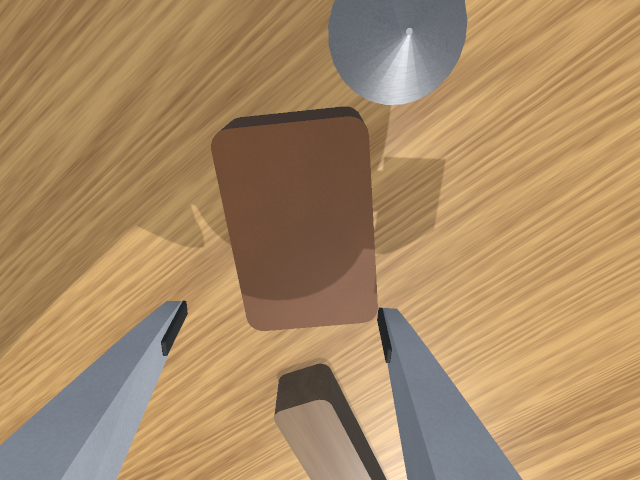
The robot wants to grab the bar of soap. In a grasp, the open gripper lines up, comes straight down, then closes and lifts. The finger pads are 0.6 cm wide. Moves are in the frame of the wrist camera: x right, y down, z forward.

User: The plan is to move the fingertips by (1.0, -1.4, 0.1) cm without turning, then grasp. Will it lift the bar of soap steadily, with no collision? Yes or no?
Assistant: No

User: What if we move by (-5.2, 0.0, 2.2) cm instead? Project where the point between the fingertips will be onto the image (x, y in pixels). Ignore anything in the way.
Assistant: (161, 301)

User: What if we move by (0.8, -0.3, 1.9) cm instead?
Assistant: (306, 293)
